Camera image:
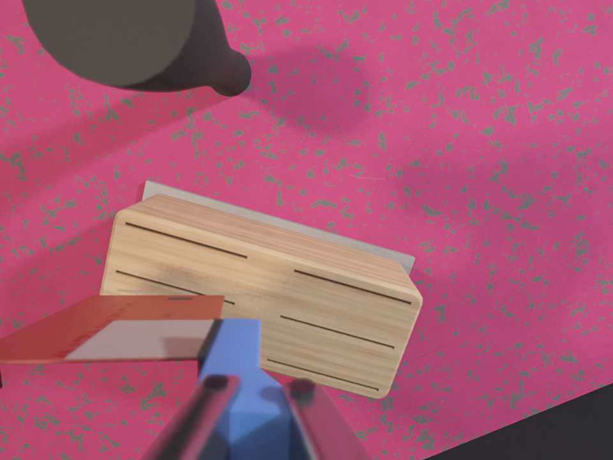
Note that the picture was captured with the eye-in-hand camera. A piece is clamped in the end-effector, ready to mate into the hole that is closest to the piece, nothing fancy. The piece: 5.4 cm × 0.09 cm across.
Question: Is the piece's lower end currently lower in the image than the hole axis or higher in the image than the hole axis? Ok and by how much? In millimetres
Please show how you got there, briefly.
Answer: Tip at (160, 296), hole at (175, 287)
Gap along the axis ≈ 10.4 mm
Pushed straight in, it lands at (167, 287)
Its miss has a component of 0.7 px toward the top of the picture
Scale that way ≈ 2.11 px/mm
Offset = 0.7 / 2.11 = 0.3 mm
So: 0.3 mm higher

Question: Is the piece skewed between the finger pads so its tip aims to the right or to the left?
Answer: left

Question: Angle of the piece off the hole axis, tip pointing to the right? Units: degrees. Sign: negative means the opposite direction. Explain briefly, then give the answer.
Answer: Tip at (160, 296)
50 mm back along its center line: (128, 323)
If it were straight, that would be at (104, 359)
The difference has a component of 25.1 px to the right
At about 3.23 px/mm, that's 25.1 / 3.23 = 7.8 mm
Its back end leans asin(7.8 / 50) = 9° that way, so its tip points to the left
So: -9

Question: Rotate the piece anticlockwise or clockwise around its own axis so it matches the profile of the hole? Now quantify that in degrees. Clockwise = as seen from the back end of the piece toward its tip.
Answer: 14° clockwise

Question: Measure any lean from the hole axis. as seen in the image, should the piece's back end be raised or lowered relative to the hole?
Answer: it should be lowered.

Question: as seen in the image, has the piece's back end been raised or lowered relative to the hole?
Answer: it's been raised.

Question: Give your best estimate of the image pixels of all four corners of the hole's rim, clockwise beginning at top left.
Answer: (117, 270), (233, 302), (232, 305), (116, 273)

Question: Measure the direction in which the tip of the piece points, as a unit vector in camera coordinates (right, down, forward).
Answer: [-0.14, 0.00, 0.99]

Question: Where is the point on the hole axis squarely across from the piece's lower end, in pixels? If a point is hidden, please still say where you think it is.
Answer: (167, 297)
